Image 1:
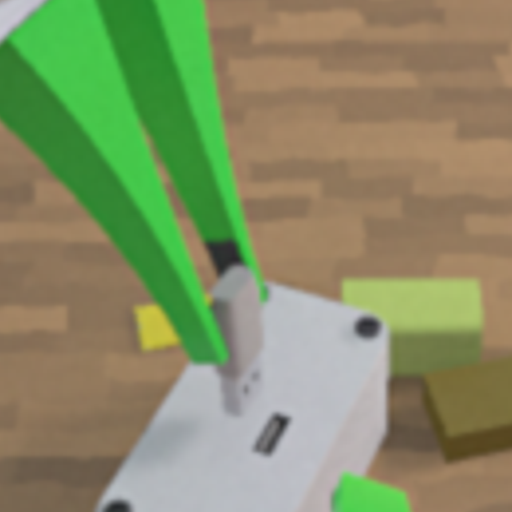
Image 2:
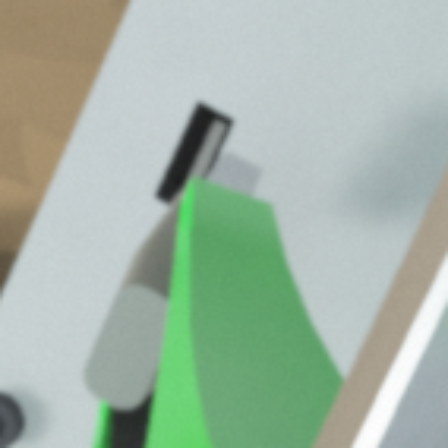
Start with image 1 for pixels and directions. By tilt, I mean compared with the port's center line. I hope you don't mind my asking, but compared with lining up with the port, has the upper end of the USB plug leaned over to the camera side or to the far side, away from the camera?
Far side
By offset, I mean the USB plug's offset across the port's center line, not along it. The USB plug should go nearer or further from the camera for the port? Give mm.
Nearer, 3.3 mm.
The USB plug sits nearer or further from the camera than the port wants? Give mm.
Further, 3.3 mm.
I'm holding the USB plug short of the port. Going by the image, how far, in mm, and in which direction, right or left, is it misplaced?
5.8 mm, left
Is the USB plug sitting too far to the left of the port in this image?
Yes
